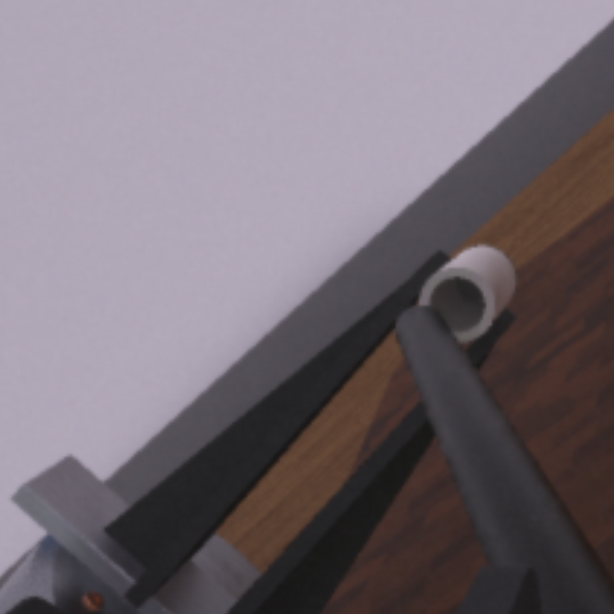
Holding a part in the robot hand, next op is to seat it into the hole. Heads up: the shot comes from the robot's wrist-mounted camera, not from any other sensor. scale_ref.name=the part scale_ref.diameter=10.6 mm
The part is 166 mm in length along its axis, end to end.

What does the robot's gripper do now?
Swing the part's back end 18° left, pivoting on its tip. Shift the part 7.0 mm right and 4.6 mm toward the top of the picture. Then guide it straight in.
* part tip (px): (420, 330)
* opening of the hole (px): (457, 304)
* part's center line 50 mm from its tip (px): (449, 385)
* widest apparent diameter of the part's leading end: 51 px
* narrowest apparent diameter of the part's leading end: 49 px
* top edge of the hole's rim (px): (456, 276)
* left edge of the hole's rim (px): (429, 304)
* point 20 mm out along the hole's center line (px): (437, 324)
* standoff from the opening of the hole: 4.1 mm
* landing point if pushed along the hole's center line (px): (424, 325)
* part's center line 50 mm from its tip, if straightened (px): (354, 392)
